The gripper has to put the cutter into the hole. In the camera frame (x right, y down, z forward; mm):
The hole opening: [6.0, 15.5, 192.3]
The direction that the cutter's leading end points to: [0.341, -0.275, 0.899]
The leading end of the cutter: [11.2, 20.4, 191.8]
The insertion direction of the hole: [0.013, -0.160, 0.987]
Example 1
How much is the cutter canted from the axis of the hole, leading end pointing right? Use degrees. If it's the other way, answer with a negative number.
19
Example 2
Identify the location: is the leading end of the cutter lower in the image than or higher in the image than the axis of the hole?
lower
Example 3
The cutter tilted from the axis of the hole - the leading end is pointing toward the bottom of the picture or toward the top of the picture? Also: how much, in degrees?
7° up
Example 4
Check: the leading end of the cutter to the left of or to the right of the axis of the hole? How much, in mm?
5.2 mm right
